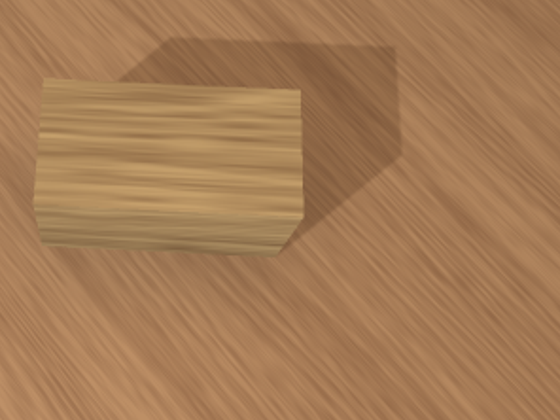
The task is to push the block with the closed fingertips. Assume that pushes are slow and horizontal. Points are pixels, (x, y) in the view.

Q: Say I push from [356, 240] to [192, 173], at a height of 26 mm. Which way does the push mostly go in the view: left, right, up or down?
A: left

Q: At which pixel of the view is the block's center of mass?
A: [164, 172]

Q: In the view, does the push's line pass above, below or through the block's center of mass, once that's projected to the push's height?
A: Through it

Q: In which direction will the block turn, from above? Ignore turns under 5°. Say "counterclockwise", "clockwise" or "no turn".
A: no turn
